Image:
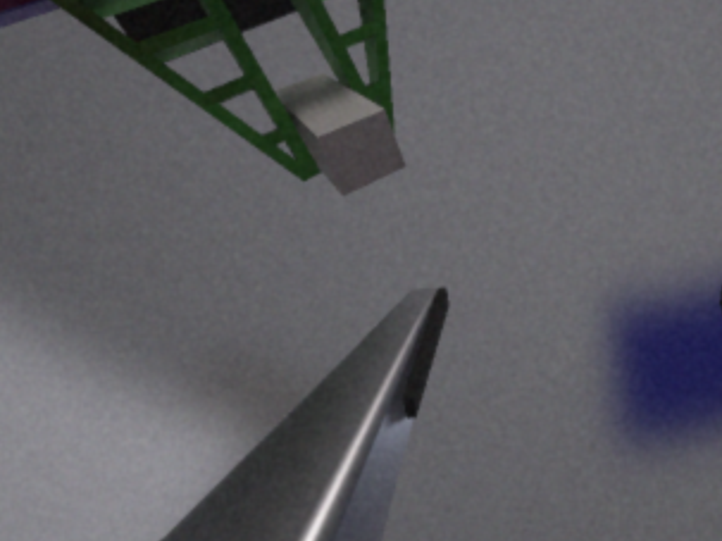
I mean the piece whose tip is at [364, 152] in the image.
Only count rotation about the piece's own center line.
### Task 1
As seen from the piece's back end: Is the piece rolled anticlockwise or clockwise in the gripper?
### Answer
anticlockwise
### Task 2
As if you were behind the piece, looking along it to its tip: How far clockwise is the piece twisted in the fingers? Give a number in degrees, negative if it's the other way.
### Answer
-5
